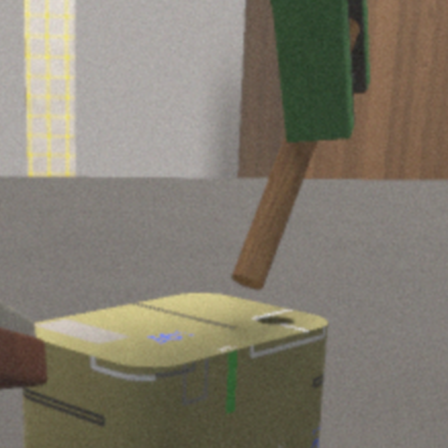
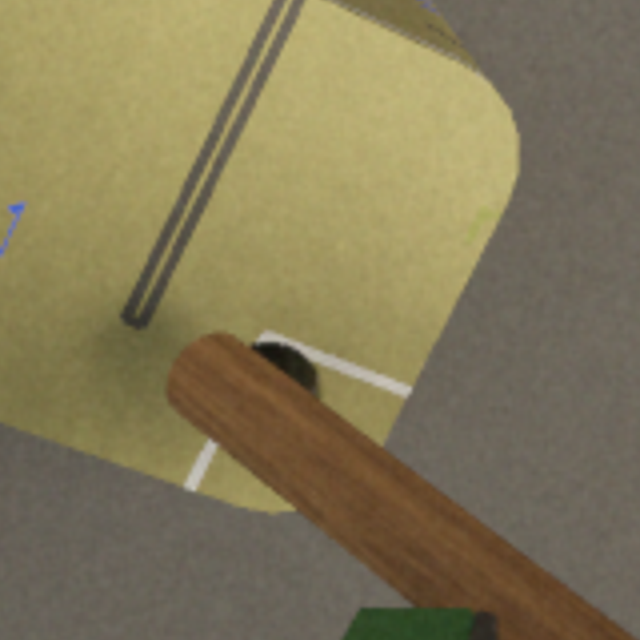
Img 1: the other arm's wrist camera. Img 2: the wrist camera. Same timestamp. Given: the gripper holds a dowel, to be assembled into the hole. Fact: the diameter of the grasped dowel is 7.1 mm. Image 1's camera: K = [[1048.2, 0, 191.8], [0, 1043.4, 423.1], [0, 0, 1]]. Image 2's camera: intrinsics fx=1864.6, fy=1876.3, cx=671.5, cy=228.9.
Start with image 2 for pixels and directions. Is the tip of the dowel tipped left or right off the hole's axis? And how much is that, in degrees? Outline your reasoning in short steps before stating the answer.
Tip at [206, 374]
30 mm back along its center line: [468, 579]
If it were straight, that would be at [225, 566]
The difference has a component of 243.1 px right
At about 16.01 px/mm, that's 243.1 / 16.01 = 15.2 mm
Its tail end leans asin(15.2 / 30) = 30° that way, so its tip points left
So: 30° left
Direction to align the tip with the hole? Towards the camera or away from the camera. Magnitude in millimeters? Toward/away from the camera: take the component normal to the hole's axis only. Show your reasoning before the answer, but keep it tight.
Image 2: tip at [206, 374], hole at [268, 390]
Image 1: tip at [247, 282], hole at [275, 320]
Let g be the gap along the axis, d the offset away from image 2's camera, and s the offset to the right in image 2
s ≈ -4.5 mm
In image 2 it looks -2.0 mm out along the axis: 0.4 g + 0.92 d + 0.03 s = -2.0
In image 1 it looks 7.6 mm out along the axis: 0.97 g - 0.02 d + 0.23 s = 7.6
Solving: g = 8.8 mm, d = -5.8 mm
So: 5.8 mm away
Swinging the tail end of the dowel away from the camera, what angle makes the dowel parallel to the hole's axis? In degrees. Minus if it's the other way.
-15
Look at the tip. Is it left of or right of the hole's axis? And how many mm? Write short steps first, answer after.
Tip at [206, 374], hole at [268, 390]
Gap along the axis ≈ 8.7 mm
Pushed straight in, it lands at [201, 331]
Its miss has a component of 57.5 px left
Scale that way ≈ 12.78 px/mm
Offset = 57.5 / 12.78 = 4.5 mm
So: 4.5 mm left
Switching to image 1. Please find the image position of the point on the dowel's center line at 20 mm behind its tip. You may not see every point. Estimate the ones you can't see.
[279, 197]
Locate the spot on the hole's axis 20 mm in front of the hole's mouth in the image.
[280, 226]
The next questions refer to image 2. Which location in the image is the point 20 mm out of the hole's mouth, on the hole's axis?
[287, 501]
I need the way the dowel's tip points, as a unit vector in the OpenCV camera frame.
[-0.72, -0.41, 0.56]
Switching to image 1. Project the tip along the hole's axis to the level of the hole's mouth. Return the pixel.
[245, 322]
